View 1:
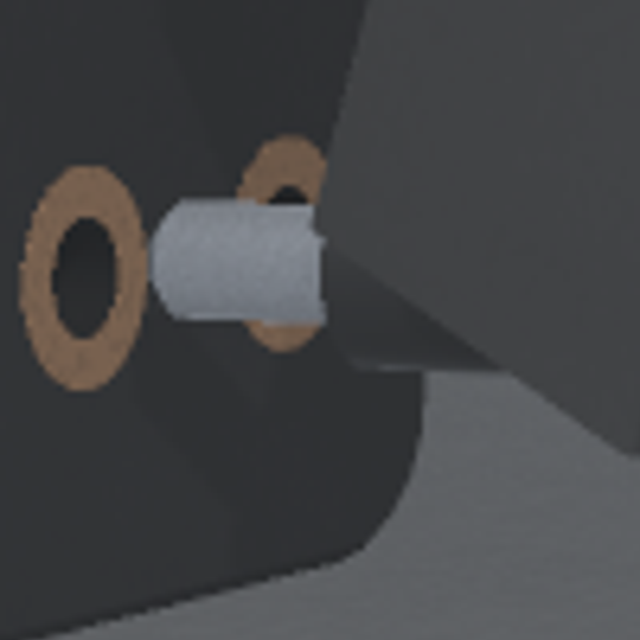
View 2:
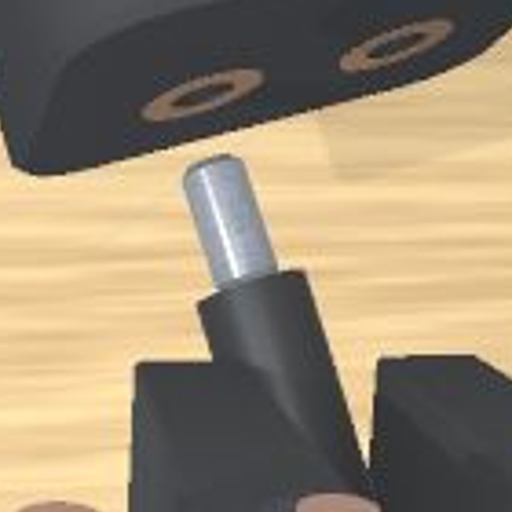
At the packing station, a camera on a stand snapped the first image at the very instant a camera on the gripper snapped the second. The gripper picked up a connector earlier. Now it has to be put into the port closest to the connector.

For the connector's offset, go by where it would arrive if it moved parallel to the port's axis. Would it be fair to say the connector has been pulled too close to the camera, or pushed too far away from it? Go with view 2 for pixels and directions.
pulled

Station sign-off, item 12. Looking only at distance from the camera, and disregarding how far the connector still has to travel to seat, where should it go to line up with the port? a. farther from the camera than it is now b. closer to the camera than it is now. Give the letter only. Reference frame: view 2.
a

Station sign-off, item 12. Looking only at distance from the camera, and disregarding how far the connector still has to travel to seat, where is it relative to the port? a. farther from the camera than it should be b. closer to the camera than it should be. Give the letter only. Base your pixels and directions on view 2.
b

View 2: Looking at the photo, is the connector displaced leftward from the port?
Yes
